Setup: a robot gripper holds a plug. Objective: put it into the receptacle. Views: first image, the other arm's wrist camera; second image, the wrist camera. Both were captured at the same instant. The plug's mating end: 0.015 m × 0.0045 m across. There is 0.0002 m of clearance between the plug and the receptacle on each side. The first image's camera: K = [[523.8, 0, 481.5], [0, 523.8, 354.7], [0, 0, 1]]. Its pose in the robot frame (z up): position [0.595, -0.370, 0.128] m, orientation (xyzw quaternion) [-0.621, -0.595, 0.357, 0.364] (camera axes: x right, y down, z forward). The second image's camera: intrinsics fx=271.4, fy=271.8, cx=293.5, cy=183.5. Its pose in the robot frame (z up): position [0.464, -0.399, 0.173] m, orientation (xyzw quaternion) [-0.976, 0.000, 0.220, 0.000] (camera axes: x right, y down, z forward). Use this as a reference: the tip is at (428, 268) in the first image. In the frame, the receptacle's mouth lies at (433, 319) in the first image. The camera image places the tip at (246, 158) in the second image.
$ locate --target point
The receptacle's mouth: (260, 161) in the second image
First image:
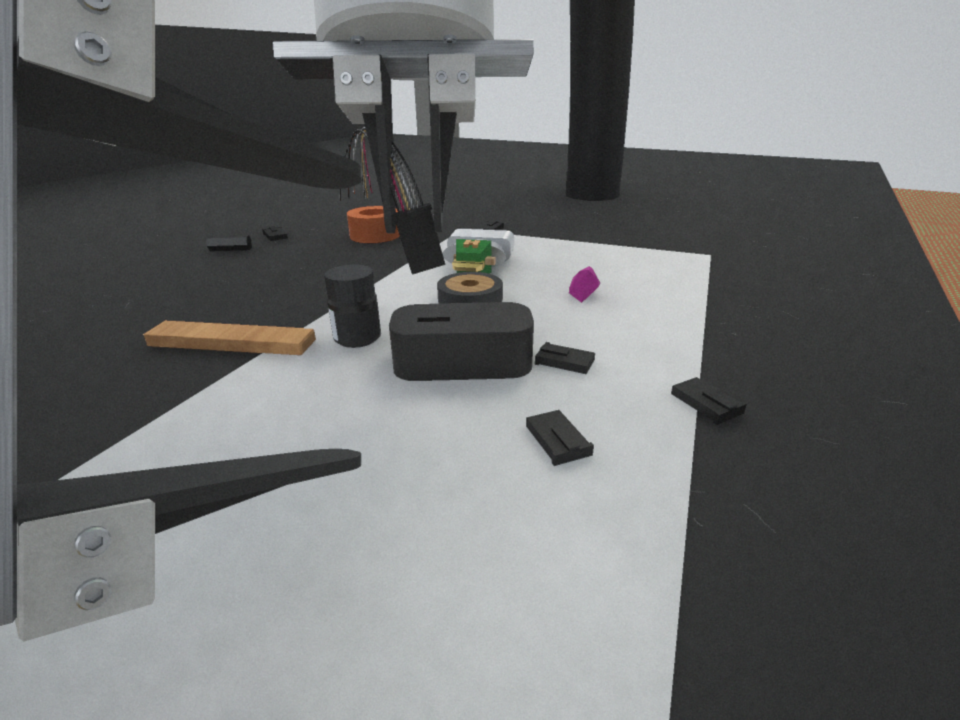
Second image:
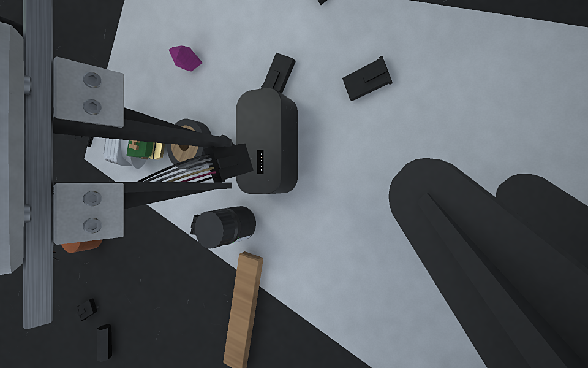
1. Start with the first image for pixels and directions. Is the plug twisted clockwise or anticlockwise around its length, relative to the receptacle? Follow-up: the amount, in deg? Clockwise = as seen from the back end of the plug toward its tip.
12° anticlockwise
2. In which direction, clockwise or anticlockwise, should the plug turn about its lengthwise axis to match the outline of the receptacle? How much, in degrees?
12° clockwise
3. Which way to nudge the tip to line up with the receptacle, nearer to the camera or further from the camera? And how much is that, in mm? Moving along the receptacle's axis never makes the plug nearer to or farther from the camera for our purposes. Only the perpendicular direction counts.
9.4 mm further
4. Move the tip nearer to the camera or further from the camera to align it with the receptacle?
Further
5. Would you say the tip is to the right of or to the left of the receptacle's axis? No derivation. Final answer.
Left
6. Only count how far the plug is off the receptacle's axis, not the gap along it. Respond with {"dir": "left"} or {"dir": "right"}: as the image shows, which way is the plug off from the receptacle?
{"dir": "left"}
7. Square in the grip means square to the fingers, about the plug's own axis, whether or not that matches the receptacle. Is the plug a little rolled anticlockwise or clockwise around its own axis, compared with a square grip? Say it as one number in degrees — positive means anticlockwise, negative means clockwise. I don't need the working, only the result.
12
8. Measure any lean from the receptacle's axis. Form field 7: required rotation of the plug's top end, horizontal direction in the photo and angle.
Right, 12°
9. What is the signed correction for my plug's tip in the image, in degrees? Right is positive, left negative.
-12°
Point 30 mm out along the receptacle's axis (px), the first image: (430, 258)
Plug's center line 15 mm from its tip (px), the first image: (418, 235)
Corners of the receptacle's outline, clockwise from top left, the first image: (417, 317), (450, 316), (450, 321), (416, 322)
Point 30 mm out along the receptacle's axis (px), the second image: (230, 157)
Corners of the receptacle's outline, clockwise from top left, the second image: (256, 149), (263, 149), (263, 173), (256, 174)
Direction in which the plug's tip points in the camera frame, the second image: [0.42, -0.22, 0.88]
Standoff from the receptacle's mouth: 28.5 mm
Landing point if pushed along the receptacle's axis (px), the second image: (273, 161)
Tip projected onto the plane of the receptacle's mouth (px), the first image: (431, 328)
